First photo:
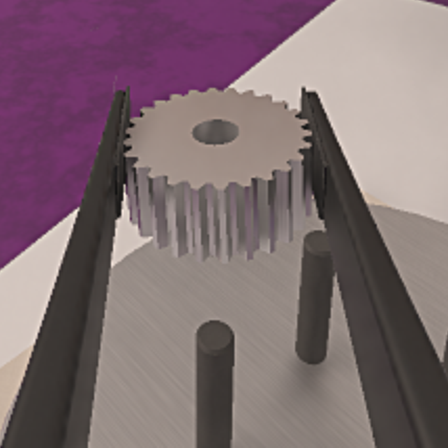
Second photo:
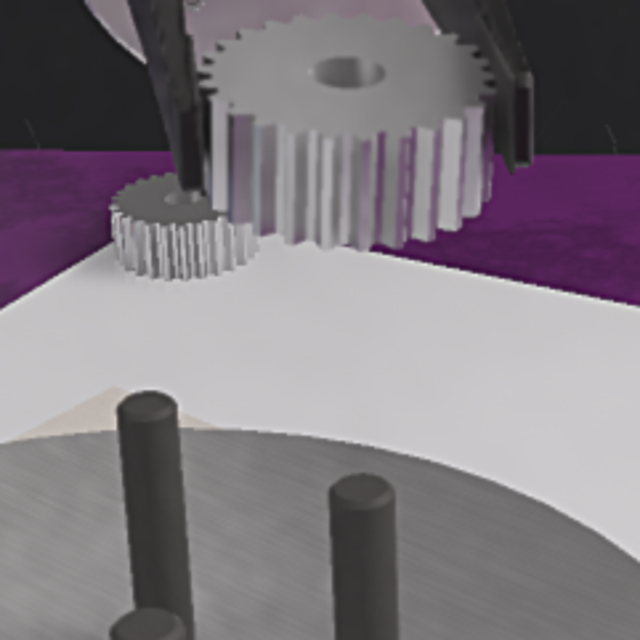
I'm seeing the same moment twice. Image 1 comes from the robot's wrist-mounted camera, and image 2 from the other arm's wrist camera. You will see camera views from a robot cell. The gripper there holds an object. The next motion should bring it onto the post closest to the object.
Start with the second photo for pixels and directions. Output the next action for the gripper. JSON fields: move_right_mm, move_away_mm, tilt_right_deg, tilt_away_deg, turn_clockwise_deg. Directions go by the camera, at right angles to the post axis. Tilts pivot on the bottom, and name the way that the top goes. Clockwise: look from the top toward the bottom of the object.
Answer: {"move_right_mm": 0.6, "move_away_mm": -3.7, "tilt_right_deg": -4, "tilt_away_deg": 6, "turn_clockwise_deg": 0}
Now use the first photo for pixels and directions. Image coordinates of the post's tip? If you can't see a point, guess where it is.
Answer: [215, 334]
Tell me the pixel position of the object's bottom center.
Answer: [219, 197]
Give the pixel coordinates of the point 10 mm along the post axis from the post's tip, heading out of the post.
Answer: [215, 303]
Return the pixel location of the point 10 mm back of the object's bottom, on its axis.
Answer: [217, 154]
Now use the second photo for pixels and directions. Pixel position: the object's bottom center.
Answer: [344, 179]
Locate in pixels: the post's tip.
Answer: [361, 487]
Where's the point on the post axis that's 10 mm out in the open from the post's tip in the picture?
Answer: [358, 422]
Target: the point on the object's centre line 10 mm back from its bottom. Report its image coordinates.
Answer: [346, 109]
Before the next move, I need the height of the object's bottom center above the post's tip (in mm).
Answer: 44.0
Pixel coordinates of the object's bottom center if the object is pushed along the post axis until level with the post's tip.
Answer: [356, 473]
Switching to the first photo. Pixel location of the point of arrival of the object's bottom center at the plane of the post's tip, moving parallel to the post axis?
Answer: [216, 349]
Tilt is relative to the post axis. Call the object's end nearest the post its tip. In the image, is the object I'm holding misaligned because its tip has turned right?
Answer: Yes
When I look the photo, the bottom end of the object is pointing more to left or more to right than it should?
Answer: right
